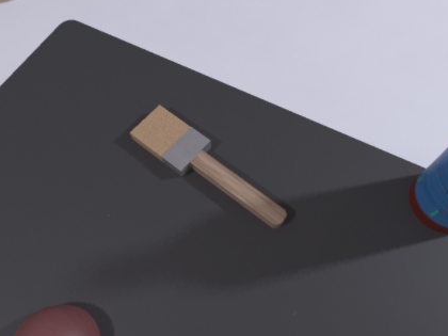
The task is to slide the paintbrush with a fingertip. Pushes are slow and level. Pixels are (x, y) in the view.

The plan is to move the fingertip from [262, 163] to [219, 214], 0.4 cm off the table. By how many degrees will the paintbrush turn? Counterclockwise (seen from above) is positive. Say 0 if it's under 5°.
-31
